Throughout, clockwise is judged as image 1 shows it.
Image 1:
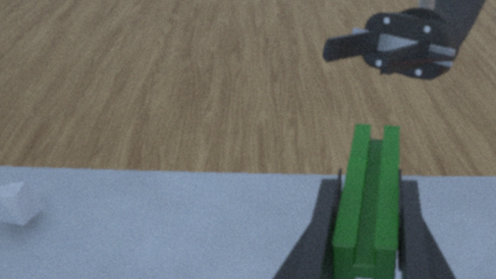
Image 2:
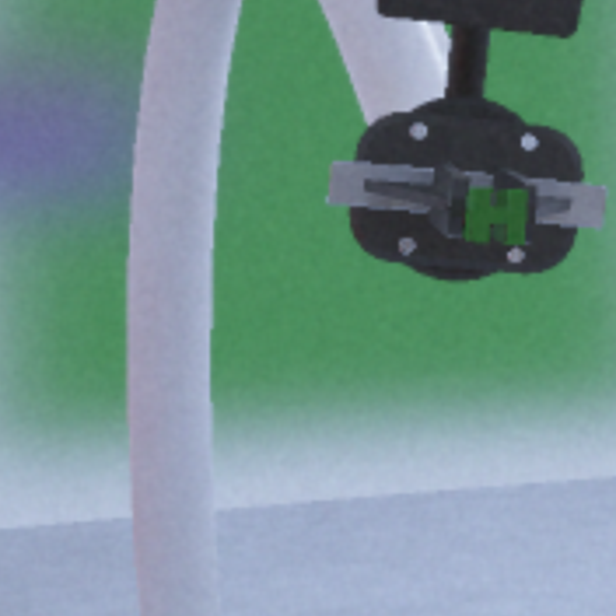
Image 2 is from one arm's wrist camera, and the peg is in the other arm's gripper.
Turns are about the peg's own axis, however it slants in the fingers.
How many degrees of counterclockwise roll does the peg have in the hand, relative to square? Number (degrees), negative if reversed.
-2
